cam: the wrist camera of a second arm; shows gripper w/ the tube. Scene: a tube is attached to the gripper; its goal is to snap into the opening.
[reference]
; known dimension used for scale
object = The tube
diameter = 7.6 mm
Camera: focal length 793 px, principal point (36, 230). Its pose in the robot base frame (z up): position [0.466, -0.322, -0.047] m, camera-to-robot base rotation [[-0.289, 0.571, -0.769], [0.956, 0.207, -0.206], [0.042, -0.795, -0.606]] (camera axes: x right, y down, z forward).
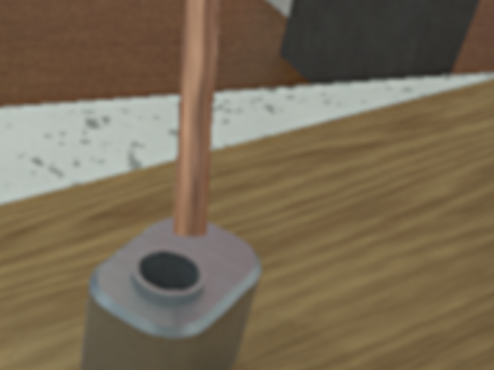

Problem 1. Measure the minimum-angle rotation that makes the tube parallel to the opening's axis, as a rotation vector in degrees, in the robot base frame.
[-9, 23, 0]
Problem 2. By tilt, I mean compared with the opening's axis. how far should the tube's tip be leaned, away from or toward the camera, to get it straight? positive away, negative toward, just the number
+23°
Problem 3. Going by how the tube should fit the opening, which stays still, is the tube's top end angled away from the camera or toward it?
The top end is angled 23 degrees away from the camera.
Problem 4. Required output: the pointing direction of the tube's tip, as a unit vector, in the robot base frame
[0.38, 0.15, -0.91]
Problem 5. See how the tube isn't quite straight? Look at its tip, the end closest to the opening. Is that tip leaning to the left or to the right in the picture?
Right
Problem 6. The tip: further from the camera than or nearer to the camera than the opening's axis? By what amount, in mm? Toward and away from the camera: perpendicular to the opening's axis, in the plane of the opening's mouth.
2.8 mm nearer
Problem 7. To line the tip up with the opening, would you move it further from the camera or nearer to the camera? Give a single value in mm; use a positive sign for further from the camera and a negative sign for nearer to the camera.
2.8
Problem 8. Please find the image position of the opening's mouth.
(169, 270)
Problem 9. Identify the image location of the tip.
(189, 232)
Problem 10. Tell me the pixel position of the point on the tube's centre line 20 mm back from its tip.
(194, 145)
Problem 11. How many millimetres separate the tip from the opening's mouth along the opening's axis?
14.4 mm
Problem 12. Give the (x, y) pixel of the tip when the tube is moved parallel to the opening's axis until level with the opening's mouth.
(180, 280)
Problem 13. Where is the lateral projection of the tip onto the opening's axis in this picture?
(177, 223)
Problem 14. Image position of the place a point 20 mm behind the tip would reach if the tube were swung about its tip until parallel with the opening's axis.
(204, 158)
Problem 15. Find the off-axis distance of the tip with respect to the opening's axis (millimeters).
4.1
